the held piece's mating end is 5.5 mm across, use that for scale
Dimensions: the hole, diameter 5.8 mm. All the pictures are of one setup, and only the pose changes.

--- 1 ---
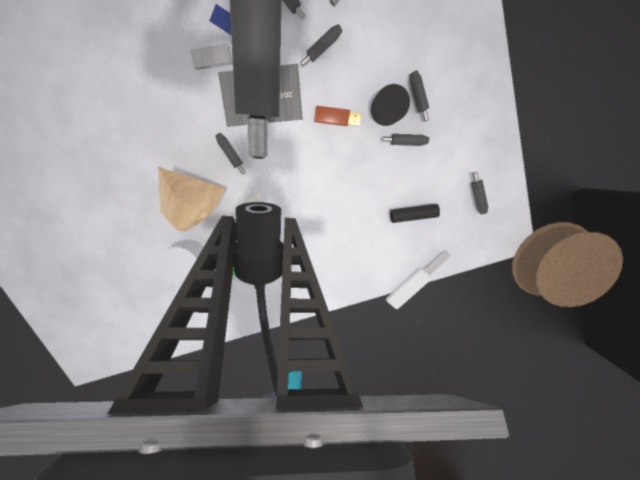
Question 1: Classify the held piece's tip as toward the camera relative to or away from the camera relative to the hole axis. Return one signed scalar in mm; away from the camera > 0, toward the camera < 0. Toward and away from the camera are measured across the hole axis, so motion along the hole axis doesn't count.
0
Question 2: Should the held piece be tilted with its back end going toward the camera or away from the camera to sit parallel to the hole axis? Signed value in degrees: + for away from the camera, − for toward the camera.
0
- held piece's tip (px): (258, 157)
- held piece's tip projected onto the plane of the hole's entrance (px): (258, 208)
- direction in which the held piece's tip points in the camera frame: [-0.08, 0.90, 0.42]

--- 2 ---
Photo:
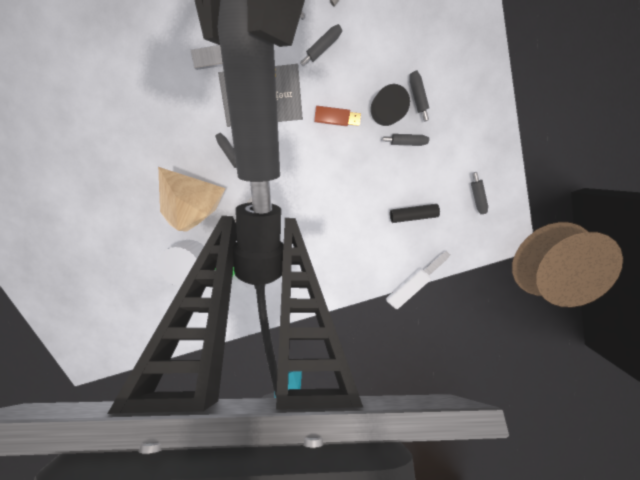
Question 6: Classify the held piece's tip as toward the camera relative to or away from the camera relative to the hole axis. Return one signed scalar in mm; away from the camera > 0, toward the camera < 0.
-4
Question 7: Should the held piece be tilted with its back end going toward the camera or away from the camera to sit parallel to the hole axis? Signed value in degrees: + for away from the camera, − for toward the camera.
4
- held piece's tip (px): (262, 212)
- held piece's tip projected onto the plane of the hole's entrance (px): (262, 213)
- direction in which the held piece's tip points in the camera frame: [-0.02, 0.87, 0.50]

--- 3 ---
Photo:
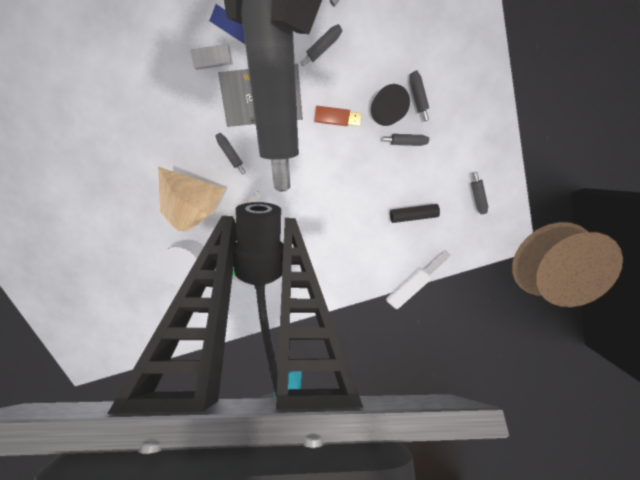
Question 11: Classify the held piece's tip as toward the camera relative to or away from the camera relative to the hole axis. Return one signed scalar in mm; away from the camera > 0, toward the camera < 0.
3
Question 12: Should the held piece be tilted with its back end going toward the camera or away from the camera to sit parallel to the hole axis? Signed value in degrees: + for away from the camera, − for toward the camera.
6
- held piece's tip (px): (282, 189)
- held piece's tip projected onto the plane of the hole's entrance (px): (282, 205)
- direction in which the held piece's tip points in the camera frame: [0.02, 0.85, 0.53]

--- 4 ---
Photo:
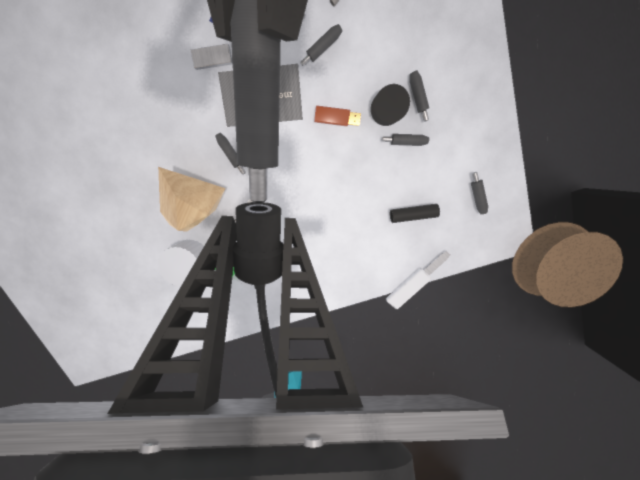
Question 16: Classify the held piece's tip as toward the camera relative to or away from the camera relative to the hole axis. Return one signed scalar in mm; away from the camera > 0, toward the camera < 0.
0
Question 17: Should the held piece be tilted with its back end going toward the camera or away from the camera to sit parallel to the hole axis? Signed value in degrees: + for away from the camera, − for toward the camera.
0
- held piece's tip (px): (258, 201)
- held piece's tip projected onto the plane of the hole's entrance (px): (258, 208)
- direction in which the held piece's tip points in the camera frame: [-0.08, 0.90, 0.42]

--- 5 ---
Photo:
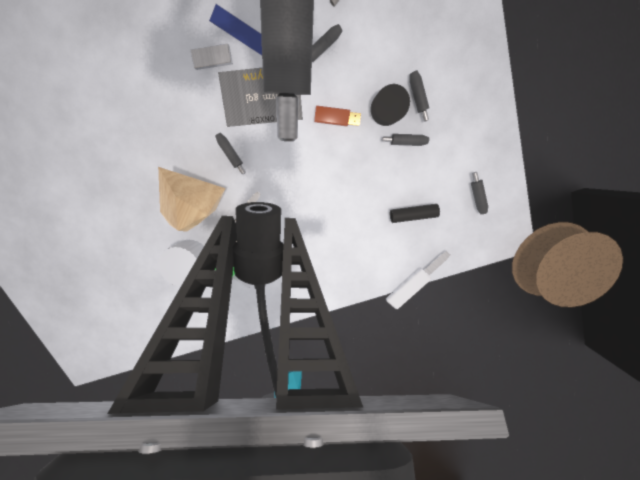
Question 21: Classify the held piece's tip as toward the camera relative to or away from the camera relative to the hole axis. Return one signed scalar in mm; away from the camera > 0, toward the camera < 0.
-4
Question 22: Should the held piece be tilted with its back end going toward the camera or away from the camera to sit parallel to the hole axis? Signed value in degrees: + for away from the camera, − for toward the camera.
2
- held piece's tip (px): (287, 140)
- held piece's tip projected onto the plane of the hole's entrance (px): (285, 214)
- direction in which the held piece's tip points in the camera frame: [-0.04, 0.89, 0.46]

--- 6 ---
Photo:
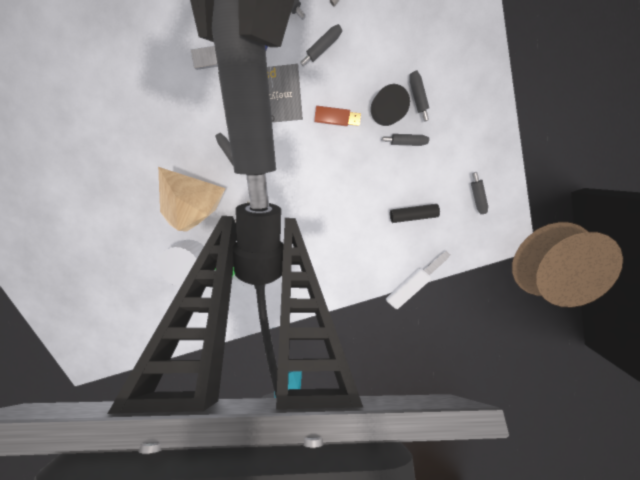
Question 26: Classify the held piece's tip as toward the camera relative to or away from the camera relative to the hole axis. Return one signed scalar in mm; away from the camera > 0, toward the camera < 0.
-4
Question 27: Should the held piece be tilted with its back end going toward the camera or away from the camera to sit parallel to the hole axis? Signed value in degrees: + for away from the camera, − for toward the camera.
-3
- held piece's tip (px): (260, 208)
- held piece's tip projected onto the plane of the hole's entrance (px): (260, 212)
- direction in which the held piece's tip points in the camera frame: [0.03, 0.92, 0.40]

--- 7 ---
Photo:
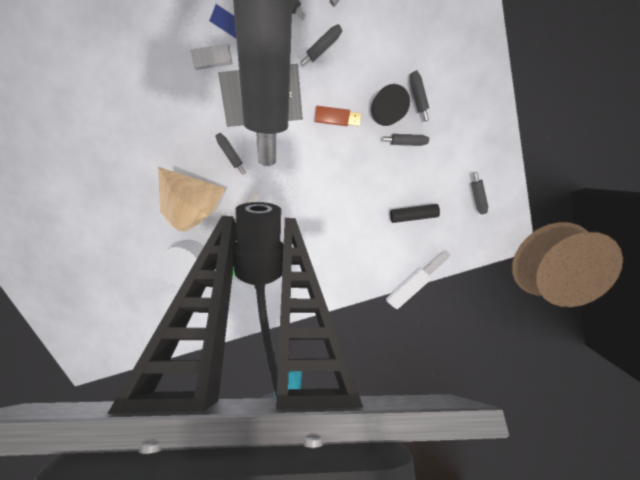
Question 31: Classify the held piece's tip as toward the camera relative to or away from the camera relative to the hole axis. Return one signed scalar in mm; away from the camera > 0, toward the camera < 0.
1
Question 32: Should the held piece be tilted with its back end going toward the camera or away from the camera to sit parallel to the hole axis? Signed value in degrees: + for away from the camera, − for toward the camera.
18
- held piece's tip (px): (267, 163)
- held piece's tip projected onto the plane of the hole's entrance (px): (267, 208)
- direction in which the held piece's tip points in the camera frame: [-0.10, 0.72, 0.68]

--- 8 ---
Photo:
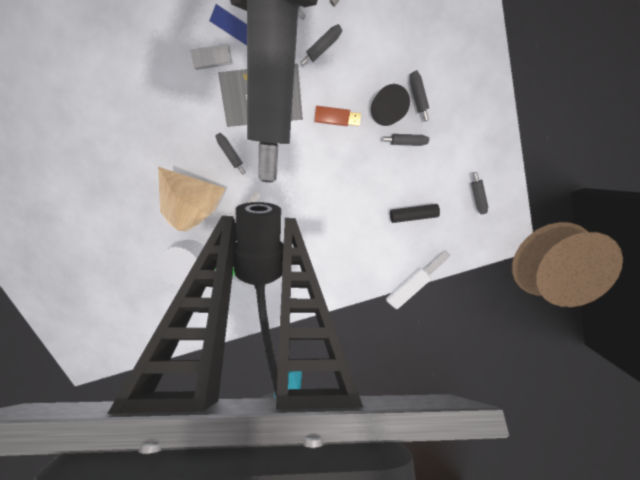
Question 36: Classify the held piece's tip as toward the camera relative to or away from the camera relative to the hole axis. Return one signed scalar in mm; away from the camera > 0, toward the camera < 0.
-2
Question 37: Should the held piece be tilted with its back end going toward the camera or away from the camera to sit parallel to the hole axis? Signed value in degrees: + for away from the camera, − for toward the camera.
-1
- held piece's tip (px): (267, 181)
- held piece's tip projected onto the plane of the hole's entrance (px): (267, 210)
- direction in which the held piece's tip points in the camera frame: [-0.10, 0.91, 0.40]
